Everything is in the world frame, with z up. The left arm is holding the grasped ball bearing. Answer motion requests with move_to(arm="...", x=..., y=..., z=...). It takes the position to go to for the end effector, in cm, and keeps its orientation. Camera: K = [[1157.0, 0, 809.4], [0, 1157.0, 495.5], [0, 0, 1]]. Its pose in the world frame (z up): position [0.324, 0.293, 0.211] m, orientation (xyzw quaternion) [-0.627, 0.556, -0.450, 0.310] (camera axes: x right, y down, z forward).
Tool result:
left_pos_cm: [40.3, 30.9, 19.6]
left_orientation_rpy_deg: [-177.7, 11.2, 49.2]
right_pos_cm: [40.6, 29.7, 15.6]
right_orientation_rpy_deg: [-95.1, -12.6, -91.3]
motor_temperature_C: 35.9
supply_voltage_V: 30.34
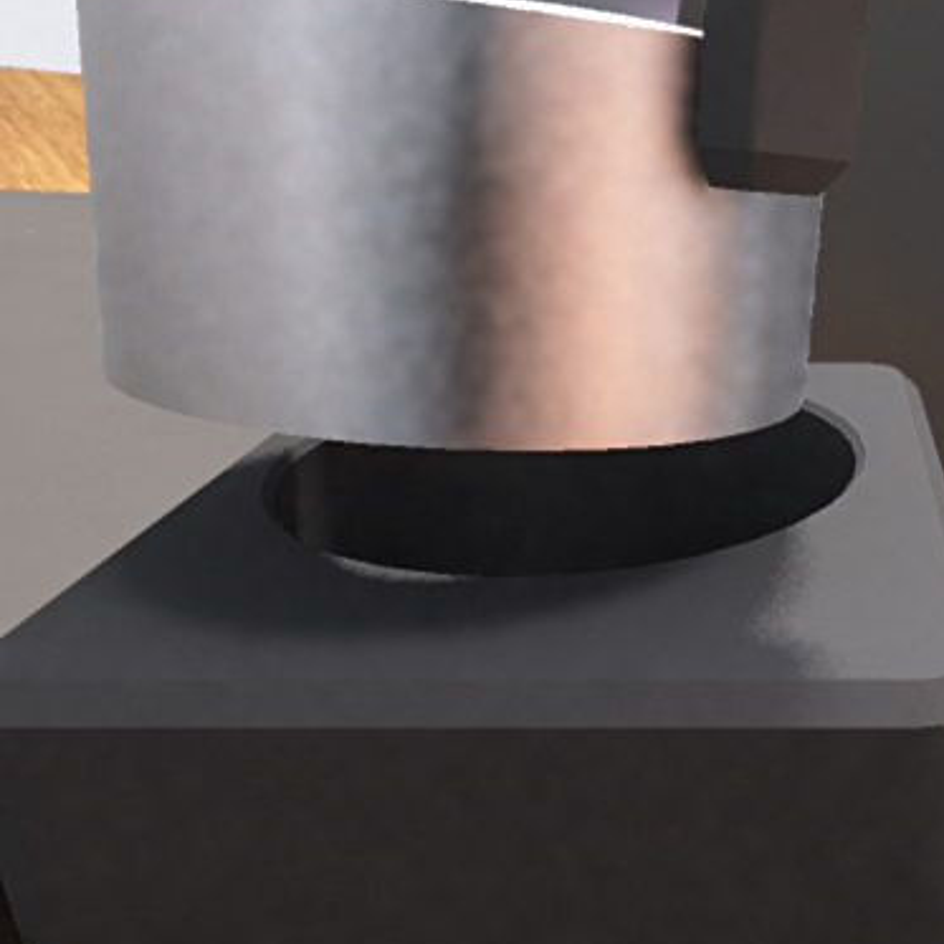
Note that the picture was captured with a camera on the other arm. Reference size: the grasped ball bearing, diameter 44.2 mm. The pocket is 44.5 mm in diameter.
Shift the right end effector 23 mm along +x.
move_to(arm="right", x=42.9, y=29.7, z=15.6)
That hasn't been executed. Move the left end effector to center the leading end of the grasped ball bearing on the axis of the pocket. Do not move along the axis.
move_to(arm="left", x=41.3, y=30.5, z=19.6)
